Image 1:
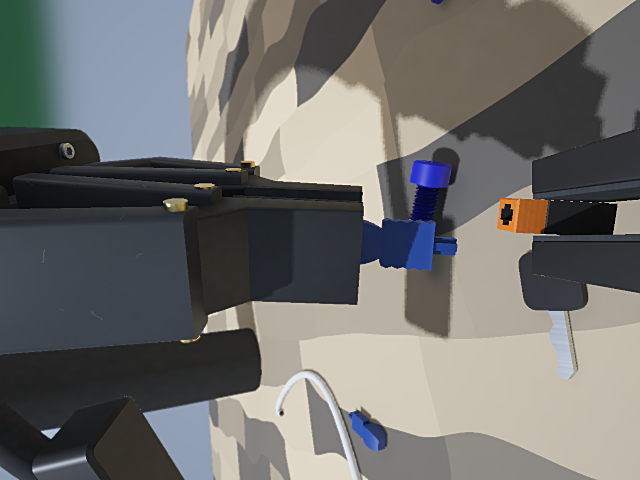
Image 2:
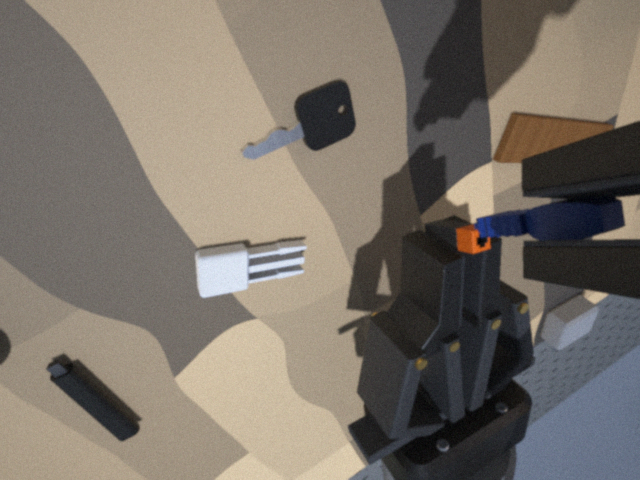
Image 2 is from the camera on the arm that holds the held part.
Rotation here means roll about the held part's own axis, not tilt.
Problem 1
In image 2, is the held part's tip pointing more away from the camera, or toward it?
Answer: away
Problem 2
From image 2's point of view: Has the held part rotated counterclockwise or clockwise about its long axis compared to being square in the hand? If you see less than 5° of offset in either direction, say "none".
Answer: counterclockwise
